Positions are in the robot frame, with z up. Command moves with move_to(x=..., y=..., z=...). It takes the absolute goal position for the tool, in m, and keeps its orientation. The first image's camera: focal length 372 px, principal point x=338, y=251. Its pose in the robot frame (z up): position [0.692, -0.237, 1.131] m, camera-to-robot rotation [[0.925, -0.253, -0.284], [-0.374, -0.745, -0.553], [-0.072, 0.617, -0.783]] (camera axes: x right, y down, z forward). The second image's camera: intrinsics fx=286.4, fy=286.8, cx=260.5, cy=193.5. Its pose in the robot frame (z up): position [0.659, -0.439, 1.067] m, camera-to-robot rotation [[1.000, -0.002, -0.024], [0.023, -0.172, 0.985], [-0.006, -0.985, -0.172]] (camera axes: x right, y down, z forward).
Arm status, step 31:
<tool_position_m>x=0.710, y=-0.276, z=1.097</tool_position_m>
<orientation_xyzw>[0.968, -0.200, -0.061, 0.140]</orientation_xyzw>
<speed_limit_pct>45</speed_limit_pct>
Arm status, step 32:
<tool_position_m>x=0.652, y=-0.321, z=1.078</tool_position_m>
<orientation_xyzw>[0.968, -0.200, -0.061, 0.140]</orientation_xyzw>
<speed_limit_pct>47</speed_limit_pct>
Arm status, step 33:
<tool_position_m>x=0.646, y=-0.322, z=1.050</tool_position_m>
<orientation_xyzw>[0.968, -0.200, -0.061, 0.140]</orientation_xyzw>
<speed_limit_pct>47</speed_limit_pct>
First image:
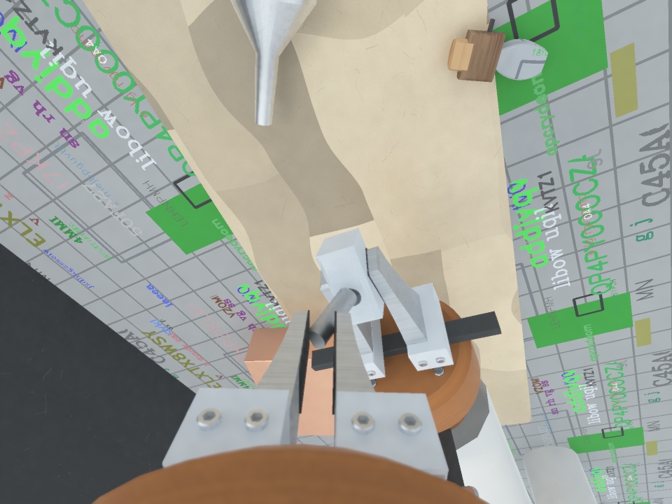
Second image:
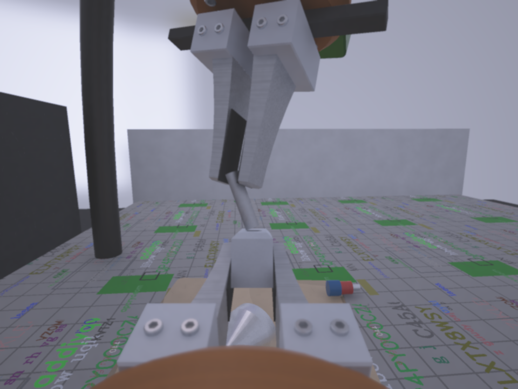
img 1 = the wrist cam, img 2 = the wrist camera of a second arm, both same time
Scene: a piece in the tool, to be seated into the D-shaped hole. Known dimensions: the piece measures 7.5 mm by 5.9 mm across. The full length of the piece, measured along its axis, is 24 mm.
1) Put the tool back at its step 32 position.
move_to(x=0.652, y=-0.321, z=1.078)
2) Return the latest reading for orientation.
[0.968, -0.200, -0.061, 0.140]
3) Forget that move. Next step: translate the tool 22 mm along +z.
move_to(x=0.646, y=-0.322, z=1.072)
